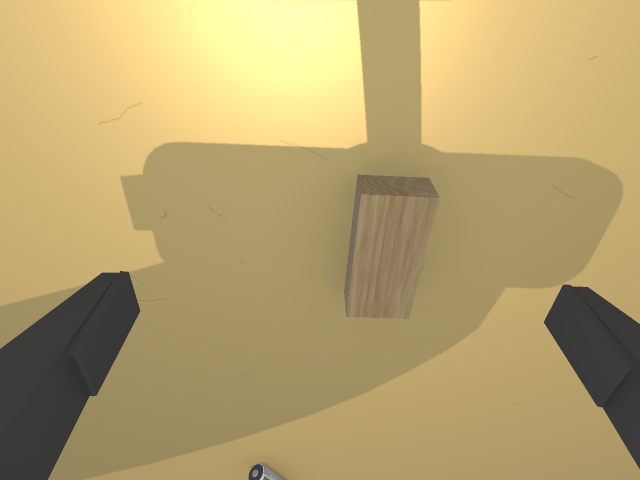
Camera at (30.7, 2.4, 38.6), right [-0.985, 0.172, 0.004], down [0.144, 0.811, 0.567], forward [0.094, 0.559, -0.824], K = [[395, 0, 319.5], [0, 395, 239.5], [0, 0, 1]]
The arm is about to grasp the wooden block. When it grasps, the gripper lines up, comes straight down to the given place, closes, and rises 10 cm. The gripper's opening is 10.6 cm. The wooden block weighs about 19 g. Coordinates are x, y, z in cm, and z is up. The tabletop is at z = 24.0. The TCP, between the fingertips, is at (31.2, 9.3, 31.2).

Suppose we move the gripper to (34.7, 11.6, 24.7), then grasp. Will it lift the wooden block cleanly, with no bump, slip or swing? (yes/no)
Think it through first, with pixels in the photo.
Open fingertips: (138, 240) and (385, 248)
Their height above the table: 0.7 cm
Way in: a finger hits the wooden block at (395, 249).
Answer: no
